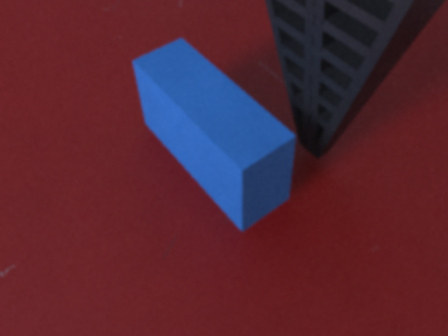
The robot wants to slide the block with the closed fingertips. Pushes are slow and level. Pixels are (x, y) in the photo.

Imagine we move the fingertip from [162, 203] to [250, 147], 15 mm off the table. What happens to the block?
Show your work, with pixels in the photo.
In the photo, it goes mostly right.
The center of mass is at [210, 128].
The push's line passes below the center of mass.
Pushing right, below the center of mass, turns it counterclockwise.
Answer: It slides, and turns counterclockwise by about 30° (seen from above).
